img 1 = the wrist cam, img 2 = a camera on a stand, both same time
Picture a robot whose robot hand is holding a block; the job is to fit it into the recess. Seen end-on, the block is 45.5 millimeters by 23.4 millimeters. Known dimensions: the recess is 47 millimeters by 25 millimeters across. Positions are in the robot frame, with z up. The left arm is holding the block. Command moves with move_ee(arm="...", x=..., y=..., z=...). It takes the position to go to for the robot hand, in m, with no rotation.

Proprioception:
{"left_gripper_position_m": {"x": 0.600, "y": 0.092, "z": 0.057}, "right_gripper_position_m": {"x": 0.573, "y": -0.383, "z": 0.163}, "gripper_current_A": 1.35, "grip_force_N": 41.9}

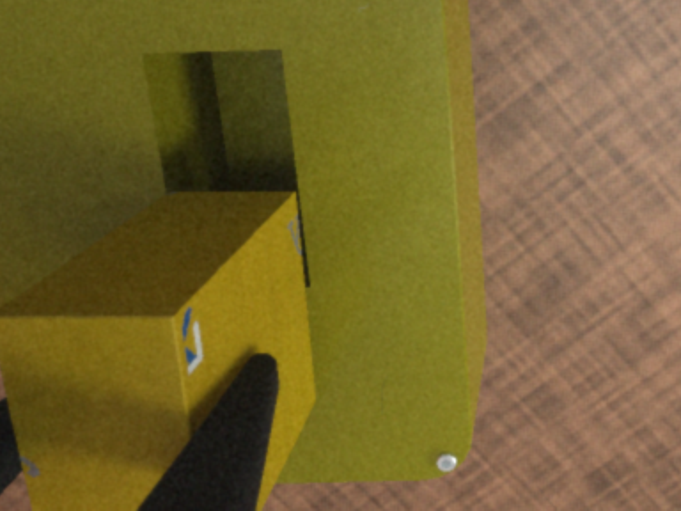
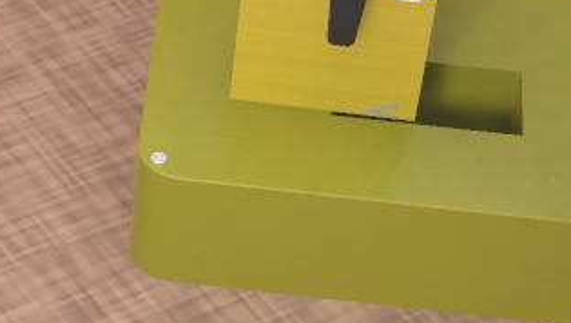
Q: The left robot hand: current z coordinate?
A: 0.057 m
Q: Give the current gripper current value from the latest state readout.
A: 1.35 A
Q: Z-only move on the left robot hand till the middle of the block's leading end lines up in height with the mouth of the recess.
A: move_ee(arm="left", x=0.600, y=0.092, z=0.057)
